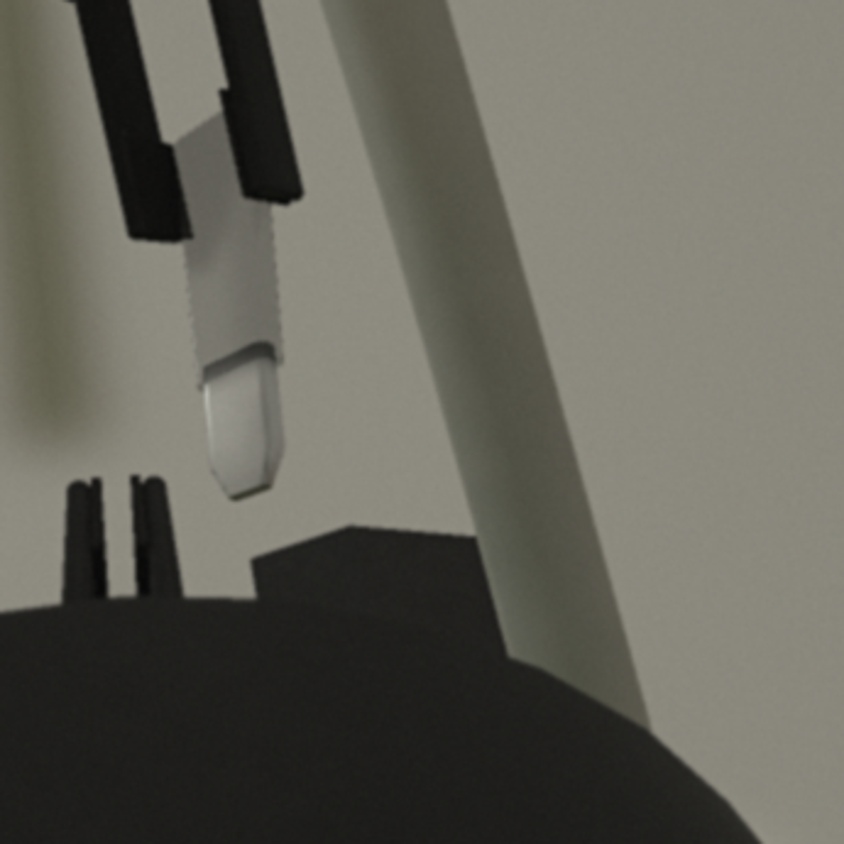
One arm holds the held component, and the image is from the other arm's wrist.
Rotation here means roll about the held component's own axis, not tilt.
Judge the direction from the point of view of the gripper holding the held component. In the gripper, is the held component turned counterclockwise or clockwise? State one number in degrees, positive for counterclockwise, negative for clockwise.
-9

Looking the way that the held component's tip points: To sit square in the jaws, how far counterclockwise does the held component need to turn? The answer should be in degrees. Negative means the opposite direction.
9

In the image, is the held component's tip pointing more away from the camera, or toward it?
toward
